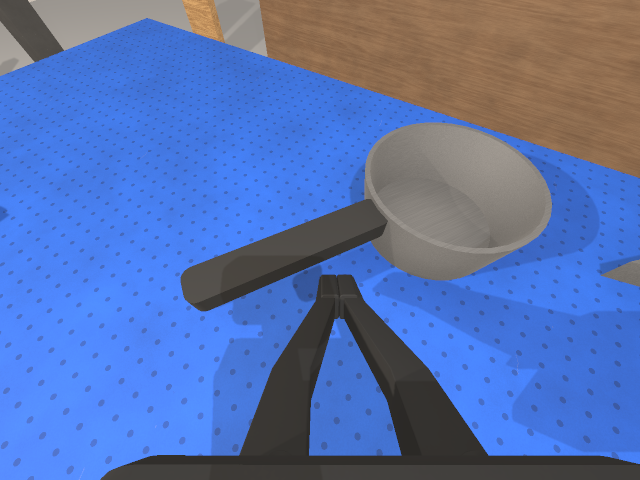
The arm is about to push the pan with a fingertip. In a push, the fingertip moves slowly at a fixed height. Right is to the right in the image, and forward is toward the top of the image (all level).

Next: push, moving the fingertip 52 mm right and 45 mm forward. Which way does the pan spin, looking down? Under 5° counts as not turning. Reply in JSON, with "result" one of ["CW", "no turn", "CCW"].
{"result": "no turn"}

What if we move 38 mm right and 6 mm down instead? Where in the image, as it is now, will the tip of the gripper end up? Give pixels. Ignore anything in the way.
[395, 288]
